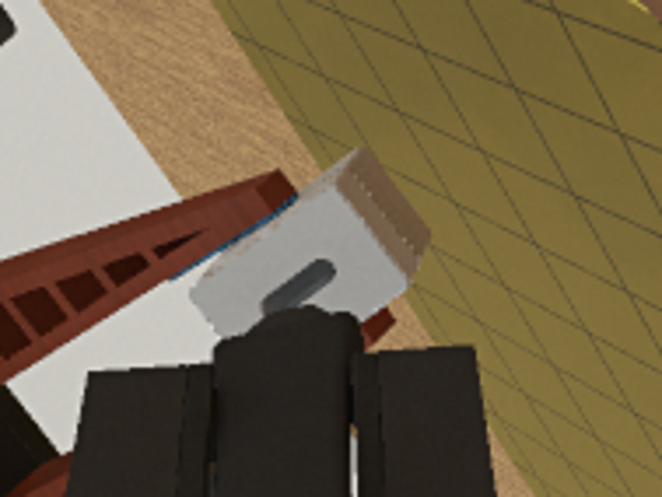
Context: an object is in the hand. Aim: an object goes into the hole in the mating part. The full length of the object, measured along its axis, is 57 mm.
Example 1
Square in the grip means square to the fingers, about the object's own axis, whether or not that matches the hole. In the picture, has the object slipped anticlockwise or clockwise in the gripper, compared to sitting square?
anticlockwise
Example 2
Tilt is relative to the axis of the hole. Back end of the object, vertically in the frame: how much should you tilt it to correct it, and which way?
6°, up
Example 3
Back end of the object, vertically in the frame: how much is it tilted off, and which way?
6°, down
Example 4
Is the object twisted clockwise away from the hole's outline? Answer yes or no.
Yes
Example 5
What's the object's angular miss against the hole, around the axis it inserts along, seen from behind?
25 degrees clockwise
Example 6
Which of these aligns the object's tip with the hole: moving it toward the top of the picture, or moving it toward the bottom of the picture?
Down
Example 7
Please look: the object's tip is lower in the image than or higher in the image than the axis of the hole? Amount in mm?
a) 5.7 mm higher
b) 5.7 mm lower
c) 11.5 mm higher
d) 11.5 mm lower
c
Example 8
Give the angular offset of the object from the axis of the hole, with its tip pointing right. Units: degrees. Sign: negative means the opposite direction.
-10
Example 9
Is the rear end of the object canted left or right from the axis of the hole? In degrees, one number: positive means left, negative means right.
-10
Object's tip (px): [290, 313]
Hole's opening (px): [297, 289]
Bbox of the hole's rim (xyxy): [260, 258, 335, 320]
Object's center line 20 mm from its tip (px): [286, 405]
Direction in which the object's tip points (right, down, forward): [-0.10, -0.22, 0.97]
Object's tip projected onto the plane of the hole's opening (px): [365, 198]
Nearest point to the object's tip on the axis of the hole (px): [206, 426]
